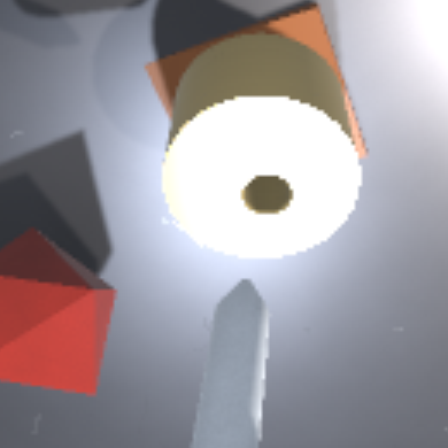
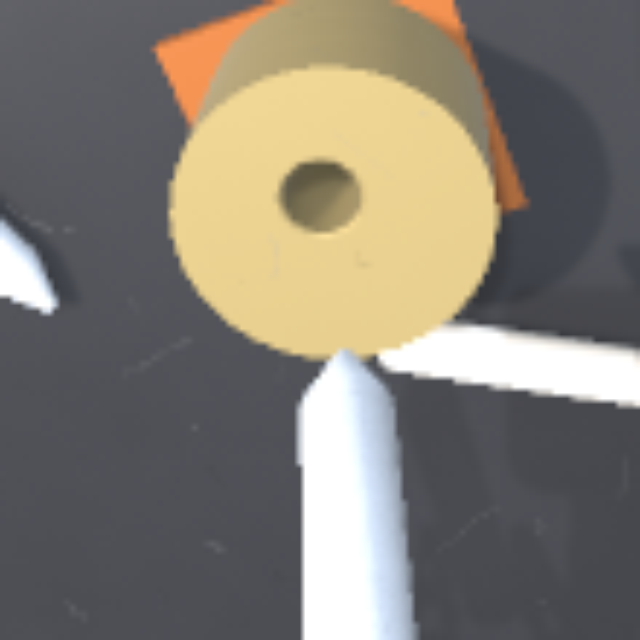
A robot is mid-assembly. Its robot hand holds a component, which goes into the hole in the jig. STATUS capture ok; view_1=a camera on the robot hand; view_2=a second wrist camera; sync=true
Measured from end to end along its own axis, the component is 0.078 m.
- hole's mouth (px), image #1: (267, 195)
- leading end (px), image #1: (245, 284)
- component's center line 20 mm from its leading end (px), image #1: (238, 341)
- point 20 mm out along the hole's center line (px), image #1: (268, 241)
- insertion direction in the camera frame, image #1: [0.00, -0.64, 0.76]
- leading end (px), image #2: (345, 358)
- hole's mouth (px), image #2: (321, 198)
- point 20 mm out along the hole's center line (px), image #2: (312, 258)
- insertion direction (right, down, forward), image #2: [0.00, -0.52, 0.86]
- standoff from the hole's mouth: 41 mm
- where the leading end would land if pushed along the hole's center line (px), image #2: (357, 221)
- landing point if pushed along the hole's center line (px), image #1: (246, 182)
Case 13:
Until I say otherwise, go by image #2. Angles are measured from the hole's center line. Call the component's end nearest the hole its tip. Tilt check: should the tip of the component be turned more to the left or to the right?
right
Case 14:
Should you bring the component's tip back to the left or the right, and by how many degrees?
The right, 5°
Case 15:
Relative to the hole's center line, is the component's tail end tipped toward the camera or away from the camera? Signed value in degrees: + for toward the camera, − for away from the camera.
-4
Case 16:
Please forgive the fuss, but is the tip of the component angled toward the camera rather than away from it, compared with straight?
Yes
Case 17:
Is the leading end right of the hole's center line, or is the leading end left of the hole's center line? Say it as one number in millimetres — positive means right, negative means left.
6
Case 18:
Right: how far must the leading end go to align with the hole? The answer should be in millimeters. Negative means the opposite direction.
-6
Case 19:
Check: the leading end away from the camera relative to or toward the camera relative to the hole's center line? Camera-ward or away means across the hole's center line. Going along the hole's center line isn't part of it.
away
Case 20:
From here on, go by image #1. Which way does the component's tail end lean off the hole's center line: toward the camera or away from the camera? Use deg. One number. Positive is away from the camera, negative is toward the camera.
-5
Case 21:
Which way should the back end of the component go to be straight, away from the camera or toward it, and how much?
Away from the camera, 5 degrees.
